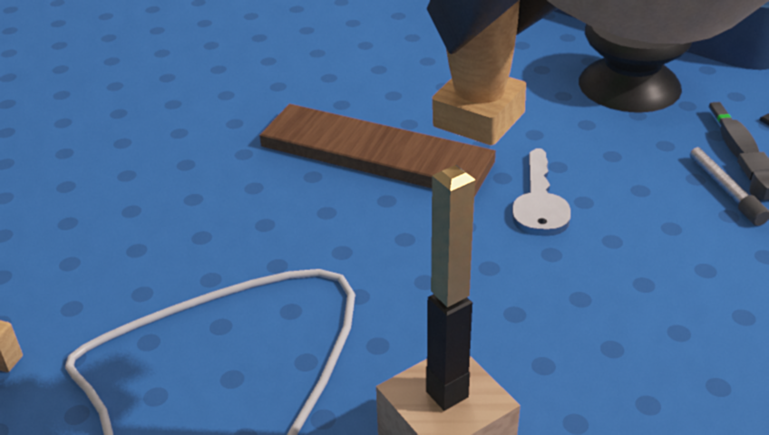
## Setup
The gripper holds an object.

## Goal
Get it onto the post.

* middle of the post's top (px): [453, 172]
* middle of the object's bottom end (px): [479, 118]
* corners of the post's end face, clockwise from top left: [441, 170], [455, 165], [465, 173], [452, 179]
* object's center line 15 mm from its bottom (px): [479, 65]
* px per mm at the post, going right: 4.2
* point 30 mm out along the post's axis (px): [456, 62]
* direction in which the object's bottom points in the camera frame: [0.06, 0.75, 0.65]
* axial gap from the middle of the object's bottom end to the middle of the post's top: 7.4 mm
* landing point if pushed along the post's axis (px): [477, 143]
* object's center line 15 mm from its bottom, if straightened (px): [481, 64]
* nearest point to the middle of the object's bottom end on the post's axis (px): [454, 146]

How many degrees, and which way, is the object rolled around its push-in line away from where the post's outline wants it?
22° counterclockwise.

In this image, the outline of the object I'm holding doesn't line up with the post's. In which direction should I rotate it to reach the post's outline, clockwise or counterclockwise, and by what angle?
Clockwise, 22°.

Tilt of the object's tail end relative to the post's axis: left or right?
left

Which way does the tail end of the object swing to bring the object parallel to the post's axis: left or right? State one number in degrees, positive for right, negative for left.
2

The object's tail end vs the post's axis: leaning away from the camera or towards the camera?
towards

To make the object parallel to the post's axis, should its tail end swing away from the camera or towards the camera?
away

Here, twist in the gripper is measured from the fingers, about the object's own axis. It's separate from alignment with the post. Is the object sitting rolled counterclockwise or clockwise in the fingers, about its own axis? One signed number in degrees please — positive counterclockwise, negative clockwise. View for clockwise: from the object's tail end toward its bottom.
22

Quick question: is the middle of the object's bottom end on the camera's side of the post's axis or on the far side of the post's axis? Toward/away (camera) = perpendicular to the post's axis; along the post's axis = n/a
far side

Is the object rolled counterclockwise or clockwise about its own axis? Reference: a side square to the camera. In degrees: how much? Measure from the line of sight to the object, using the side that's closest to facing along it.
29° clockwise
